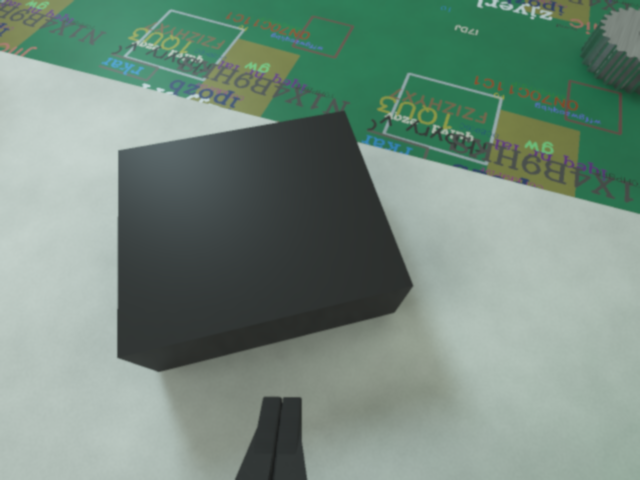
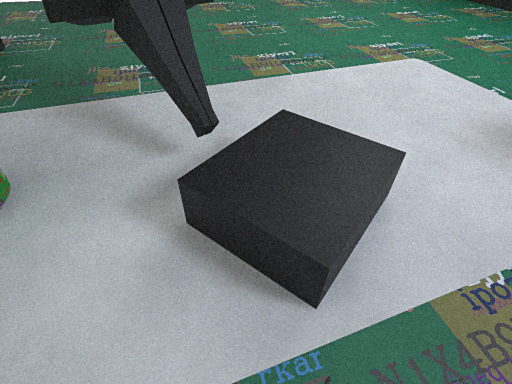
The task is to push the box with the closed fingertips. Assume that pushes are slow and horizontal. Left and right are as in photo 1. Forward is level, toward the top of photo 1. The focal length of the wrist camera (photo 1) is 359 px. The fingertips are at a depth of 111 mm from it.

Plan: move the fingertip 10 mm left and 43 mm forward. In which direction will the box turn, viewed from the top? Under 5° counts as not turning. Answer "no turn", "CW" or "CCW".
no turn
